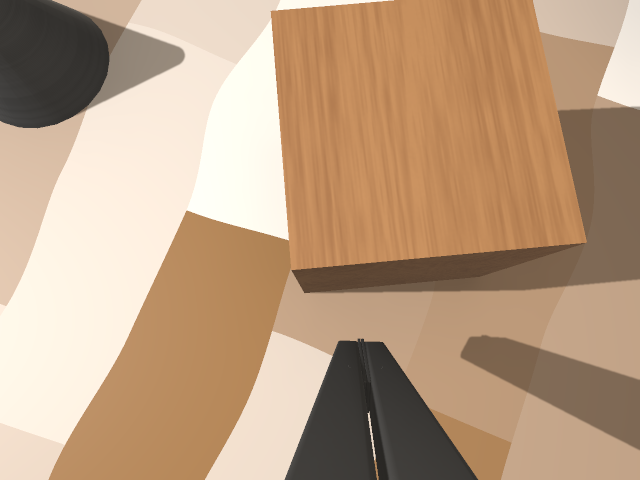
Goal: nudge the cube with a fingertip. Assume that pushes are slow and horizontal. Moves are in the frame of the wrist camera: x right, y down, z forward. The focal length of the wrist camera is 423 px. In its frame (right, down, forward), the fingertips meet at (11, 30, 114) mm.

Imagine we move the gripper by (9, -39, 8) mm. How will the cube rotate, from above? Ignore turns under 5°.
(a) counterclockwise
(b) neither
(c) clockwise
b

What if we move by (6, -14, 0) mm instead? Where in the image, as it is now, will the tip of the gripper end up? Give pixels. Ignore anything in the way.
(381, 300)

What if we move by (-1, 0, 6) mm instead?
(352, 346)

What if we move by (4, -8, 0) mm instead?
(373, 323)

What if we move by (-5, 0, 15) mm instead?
(339, 339)

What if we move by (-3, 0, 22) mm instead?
(344, 333)

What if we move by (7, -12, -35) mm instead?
(413, 333)
